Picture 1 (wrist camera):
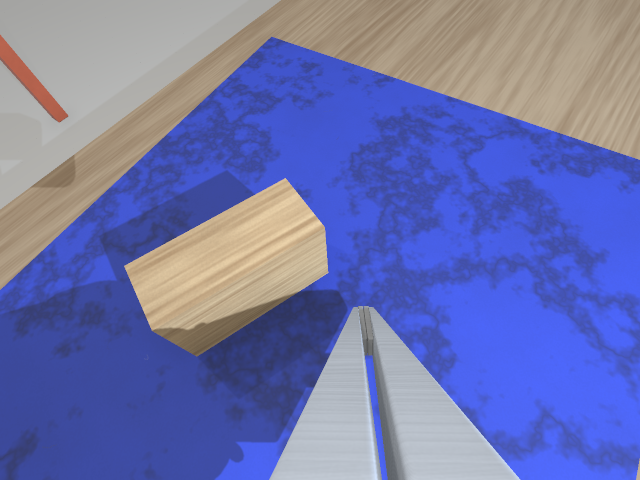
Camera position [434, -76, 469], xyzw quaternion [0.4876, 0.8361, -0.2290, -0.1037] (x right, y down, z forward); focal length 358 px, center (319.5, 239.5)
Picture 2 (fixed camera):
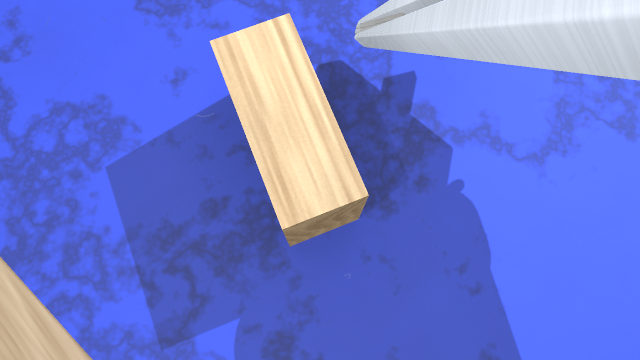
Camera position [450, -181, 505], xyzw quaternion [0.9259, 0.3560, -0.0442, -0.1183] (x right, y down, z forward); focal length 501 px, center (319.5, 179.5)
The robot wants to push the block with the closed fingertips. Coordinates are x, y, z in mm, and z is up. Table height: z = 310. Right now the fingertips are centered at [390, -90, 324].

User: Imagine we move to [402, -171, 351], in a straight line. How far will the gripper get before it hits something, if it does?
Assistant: About 33 mm

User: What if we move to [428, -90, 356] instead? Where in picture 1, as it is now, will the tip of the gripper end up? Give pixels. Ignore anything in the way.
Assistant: [310, 389]

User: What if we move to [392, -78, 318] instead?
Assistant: [384, 335]

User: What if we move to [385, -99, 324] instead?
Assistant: [348, 292]

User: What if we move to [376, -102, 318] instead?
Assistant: [351, 279]
